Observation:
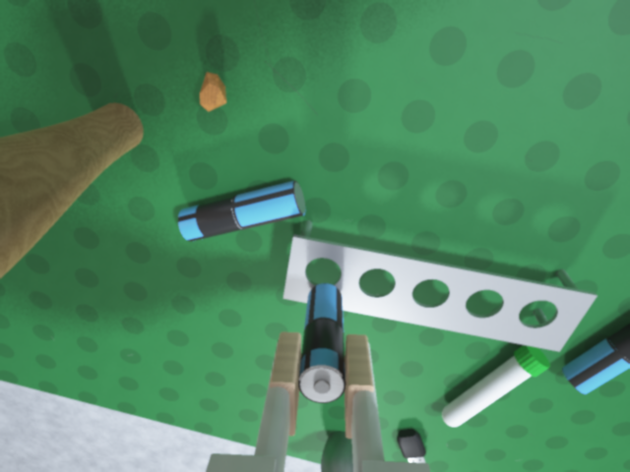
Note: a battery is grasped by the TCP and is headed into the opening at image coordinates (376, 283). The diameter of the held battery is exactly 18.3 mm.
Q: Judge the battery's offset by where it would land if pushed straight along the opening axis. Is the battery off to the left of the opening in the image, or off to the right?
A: It's off to the left.
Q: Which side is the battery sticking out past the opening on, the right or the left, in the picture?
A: left
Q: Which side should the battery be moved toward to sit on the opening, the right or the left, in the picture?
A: right
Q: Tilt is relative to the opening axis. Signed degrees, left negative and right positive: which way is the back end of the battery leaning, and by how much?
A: +3°
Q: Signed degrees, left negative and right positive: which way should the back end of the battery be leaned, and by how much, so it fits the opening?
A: -3°
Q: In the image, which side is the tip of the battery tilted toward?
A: Left
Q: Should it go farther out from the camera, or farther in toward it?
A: Farther in toward the camera, 8.9 mm.
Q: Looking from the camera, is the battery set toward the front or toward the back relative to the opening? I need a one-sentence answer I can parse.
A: It is set toward the back.
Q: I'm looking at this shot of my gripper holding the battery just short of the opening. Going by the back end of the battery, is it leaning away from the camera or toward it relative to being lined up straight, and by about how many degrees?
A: Toward the camera, 9°
